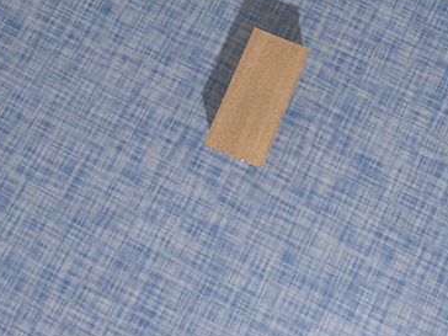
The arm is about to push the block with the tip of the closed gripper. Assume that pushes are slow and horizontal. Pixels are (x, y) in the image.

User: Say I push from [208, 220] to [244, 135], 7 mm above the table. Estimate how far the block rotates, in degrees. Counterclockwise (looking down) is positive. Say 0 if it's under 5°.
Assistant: 0
